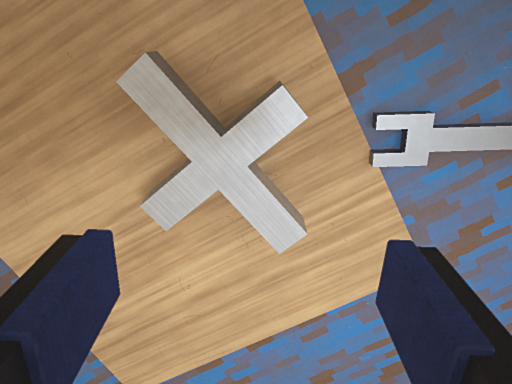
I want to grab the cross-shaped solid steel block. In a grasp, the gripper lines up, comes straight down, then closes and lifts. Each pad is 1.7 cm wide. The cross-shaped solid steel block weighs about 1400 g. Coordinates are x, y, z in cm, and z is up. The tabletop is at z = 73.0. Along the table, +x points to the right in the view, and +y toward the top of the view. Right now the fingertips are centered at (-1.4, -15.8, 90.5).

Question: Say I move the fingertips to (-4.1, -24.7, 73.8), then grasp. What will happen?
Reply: A finger hits the cross-shaped solid steel block on the way in.
